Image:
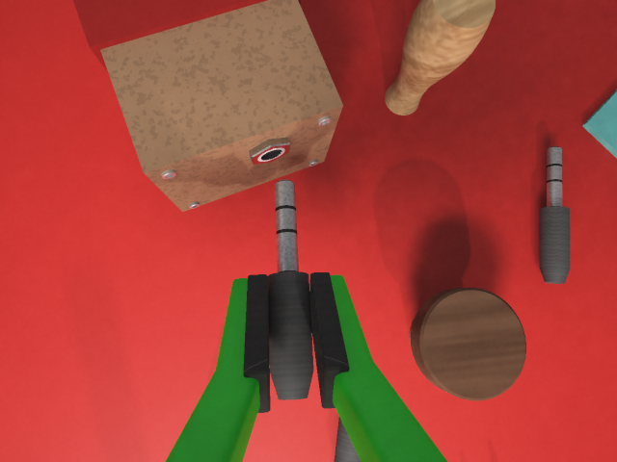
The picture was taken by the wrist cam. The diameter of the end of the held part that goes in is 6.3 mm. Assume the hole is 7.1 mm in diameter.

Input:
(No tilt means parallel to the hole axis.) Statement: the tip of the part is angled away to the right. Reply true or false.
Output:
true

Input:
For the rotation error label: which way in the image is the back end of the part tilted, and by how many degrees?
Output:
Left, 18°

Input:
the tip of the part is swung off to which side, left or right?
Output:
right

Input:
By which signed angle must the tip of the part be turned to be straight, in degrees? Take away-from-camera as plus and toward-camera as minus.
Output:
-11°

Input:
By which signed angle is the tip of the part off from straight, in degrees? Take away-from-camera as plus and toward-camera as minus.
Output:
+11°

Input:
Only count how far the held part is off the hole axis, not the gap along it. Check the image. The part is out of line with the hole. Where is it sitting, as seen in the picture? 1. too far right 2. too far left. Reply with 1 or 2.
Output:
1

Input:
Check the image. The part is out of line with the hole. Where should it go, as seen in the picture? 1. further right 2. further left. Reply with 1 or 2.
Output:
2
